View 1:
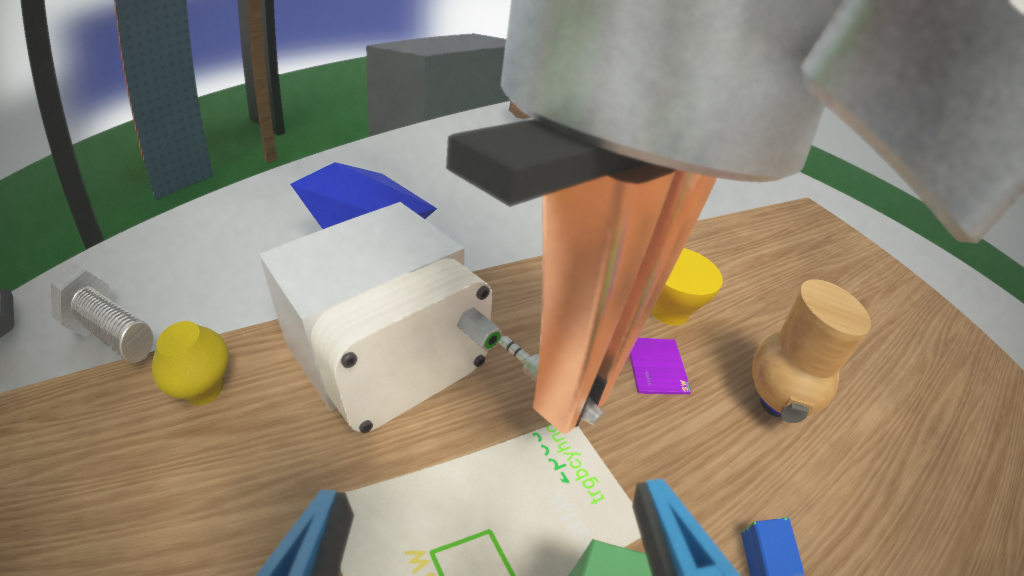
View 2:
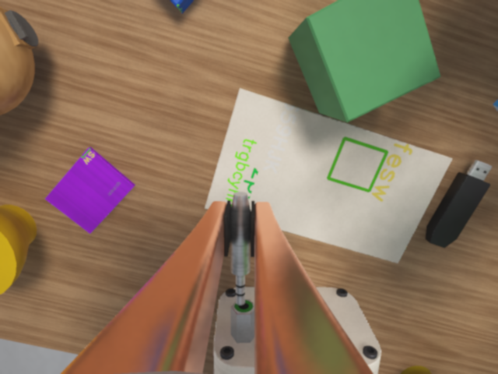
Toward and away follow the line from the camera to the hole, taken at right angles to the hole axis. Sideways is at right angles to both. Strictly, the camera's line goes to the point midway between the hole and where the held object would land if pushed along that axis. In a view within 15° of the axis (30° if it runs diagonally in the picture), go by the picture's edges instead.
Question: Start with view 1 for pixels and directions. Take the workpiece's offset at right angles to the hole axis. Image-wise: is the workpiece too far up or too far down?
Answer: Too far up

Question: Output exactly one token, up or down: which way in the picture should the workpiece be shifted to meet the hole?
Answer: down
